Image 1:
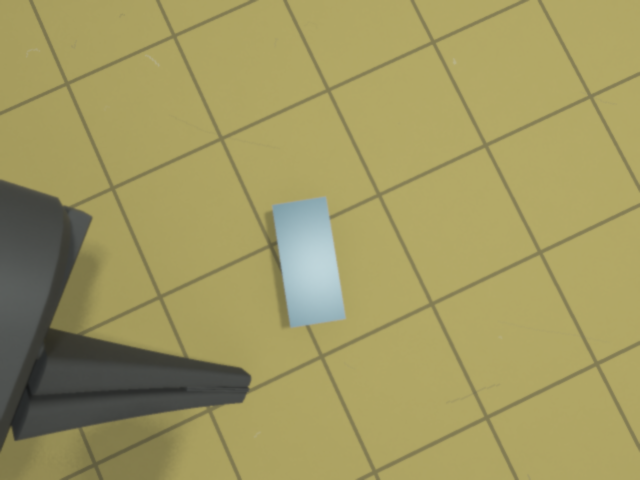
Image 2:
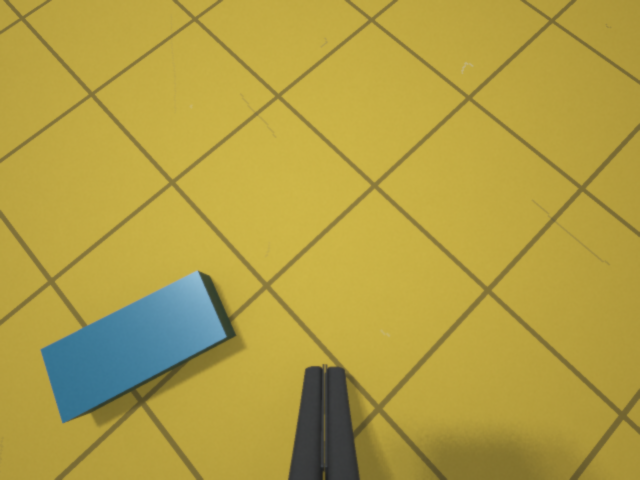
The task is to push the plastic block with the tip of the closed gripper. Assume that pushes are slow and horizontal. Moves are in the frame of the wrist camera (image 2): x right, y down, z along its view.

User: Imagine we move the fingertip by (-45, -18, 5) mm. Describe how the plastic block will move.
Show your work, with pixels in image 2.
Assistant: The push goes from (324, 374) to (185, 311).
In image 2, it goes mostly left.
The center of mass is at (143, 342).
The push's line passes above the center of mass.
Pushing left, above the center of mass, turns it counterclockwise.
Answer: It slides, and turns counterclockwise by about 20° (seen from above).

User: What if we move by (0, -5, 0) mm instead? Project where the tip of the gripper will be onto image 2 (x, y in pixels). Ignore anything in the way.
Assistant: (324, 358)
